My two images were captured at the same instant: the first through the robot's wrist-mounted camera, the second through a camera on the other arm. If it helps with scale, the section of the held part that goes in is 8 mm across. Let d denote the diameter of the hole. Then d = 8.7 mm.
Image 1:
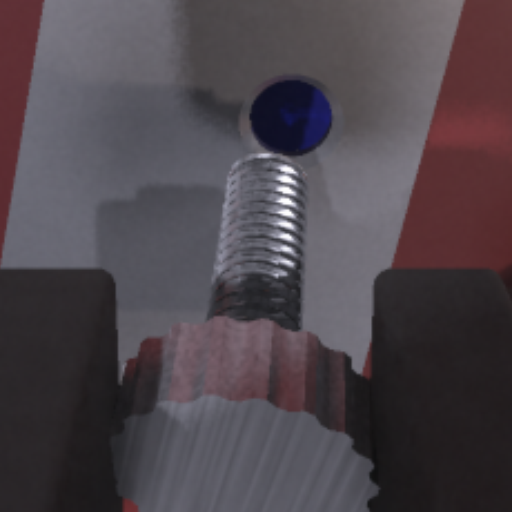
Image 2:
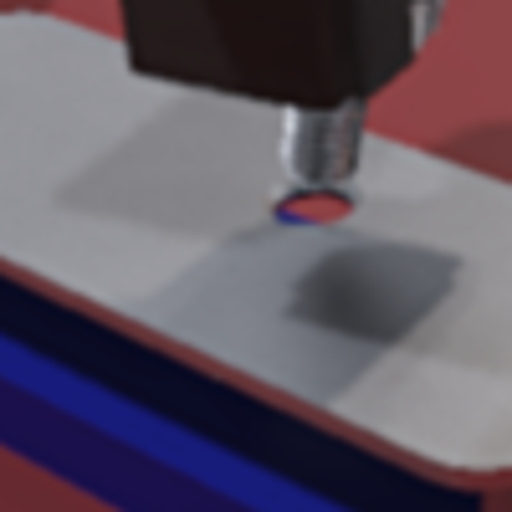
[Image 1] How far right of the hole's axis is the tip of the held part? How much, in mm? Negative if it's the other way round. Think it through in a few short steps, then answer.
Tip at (268, 179), hole at (291, 123)
Gap along the axis ≈ 6.1 mm
Pushed straight in, it lands at (266, 149)
Its miss has a component of 26.8 px left
Scale that way ≈ 9.65 px/mm
Offset = 26.8 / 9.65 = 2.8 mm
So: -2.8
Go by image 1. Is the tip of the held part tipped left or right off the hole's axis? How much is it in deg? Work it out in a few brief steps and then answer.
Tip at (268, 179)
20 mm back along its center line: (249, 375)
If it were straight, that would be at (275, 317)
The difference has a component of 32.2 px left
At about 13.21 px/mm, that's 32.2 / 13.21 = 2.4 mm
Its rear end leans asin(2.4 / 20) = 7° that way, so its tip points right
So: right, 7°
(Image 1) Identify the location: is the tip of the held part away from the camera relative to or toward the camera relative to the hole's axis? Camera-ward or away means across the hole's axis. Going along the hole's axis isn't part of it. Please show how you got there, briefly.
Image 1: tip at (268, 179), hole at (291, 123)
Image 2: tip at (318, 164), hole at (312, 199)
Let g be the gap along the axis, d the offset away from image 1's camera, and s the offset to the right in image 1
s ≈ -2.8 mm
In image 1 it looks 5.1 mm out along the axis: 0.44 g + 0.9 d + 0.03 s = 5.1
In image 2 it looks 3.5 mm out along the axis: 0.87 g - 0.24 d + 0.43 s = 3.5
Solving: g = 6.2 mm, d = 2.7 mm
So: away
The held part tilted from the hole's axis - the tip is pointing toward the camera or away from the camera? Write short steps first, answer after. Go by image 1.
Tip at (268, 179)
20 mm back along its center line: (249, 375)
If it were straight, that would be at (275, 317)
The difference has a component of 65.1 px away from the camera
At about 11.5 px/mm, that's 65.1 / 11.5 = 5.7 mm
Its rear end leans asin(5.7 / 20) = 17° that way, so its tip points toward the camera
So: toward
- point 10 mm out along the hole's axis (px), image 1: (297, 172)
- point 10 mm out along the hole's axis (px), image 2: (304, 114)
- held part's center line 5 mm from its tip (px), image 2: (324, 128)
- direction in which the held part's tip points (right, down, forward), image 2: [-0.08, 0.74, 0.67]
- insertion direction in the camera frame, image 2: [0.11, 0.88, 0.47]
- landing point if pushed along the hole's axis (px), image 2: (323, 216)
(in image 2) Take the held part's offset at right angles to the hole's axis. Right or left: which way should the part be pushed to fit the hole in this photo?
It should be pushed to the left.
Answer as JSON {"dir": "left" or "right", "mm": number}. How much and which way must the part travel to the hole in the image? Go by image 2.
{"dir": "left", "mm": 1.0}
